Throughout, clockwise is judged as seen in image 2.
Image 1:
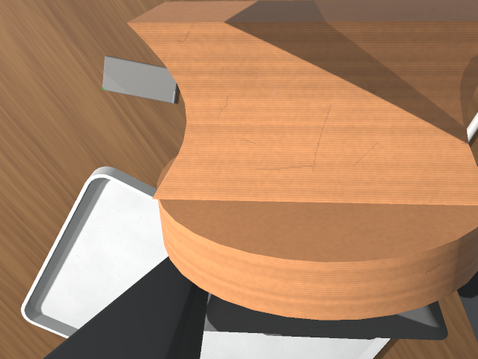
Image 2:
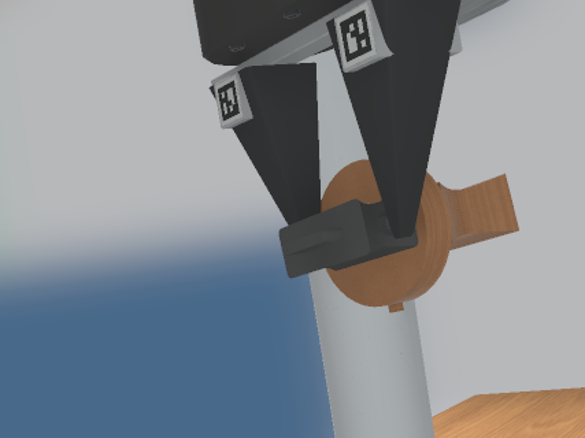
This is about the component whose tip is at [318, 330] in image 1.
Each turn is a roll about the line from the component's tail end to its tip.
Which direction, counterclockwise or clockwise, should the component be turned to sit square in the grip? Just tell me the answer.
clockwise

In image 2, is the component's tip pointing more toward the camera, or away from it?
toward

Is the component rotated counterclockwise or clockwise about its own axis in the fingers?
counterclockwise
